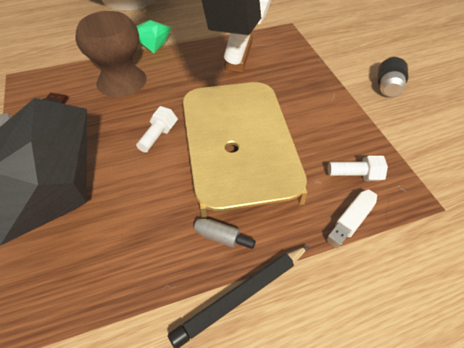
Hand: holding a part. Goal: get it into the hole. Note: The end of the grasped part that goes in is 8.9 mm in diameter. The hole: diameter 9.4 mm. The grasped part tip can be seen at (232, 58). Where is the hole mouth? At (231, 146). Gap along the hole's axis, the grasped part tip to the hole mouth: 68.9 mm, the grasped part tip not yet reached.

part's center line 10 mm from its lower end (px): (238, 40)
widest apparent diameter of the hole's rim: 14 px
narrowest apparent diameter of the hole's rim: 11 px
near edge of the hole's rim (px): (231, 152)
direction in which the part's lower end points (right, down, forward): [-0.28, 0.57, 0.77]
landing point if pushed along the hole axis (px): (233, 150)
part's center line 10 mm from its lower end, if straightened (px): (232, 39)
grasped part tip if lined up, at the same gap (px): (231, 54)
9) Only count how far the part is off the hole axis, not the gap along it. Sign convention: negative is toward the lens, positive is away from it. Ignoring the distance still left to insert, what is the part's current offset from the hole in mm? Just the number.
-3
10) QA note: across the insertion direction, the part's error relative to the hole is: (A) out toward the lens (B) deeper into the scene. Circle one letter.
A
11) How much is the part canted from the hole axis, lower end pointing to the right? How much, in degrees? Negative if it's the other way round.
-15
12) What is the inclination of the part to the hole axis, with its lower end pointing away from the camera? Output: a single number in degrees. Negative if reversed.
+1
